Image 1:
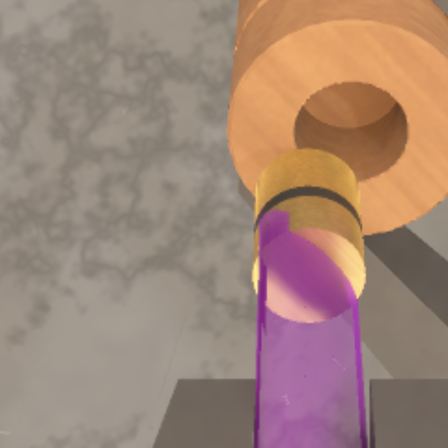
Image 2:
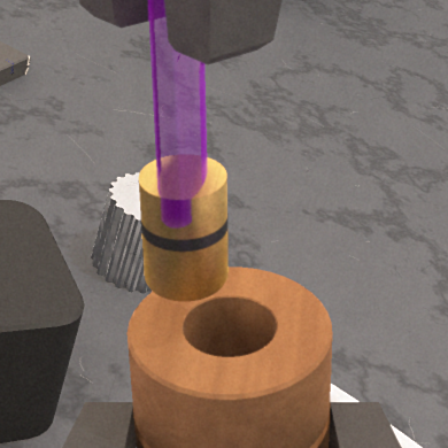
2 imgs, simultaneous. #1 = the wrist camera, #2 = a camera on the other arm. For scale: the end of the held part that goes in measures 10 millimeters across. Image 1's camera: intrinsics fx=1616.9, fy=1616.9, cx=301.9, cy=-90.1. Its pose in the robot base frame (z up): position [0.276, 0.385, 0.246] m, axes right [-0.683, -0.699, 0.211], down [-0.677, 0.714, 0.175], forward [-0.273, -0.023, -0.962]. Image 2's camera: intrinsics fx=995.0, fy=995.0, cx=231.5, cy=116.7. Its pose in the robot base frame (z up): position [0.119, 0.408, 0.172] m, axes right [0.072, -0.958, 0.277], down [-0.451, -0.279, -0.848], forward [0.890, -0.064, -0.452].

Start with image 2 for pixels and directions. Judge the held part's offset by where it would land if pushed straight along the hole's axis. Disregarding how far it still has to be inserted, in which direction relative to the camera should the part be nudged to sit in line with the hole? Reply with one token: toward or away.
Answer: toward

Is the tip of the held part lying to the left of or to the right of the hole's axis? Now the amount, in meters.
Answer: Left, 0.005 m

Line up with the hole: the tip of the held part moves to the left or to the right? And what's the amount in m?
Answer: Right, 0.005 m

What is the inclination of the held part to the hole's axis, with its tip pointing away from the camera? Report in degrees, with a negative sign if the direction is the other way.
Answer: 1
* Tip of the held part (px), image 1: [307, 191]
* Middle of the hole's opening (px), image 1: [351, 133]
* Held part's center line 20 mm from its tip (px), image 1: [310, 317]
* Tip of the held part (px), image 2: [186, 276]
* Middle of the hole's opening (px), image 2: [229, 325]
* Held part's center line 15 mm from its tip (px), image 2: [182, 167]
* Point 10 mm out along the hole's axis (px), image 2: [227, 256]
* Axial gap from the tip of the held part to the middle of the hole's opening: 0.006 m
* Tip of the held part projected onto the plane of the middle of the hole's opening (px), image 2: [188, 318]
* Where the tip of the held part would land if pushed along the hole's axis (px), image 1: [307, 157]
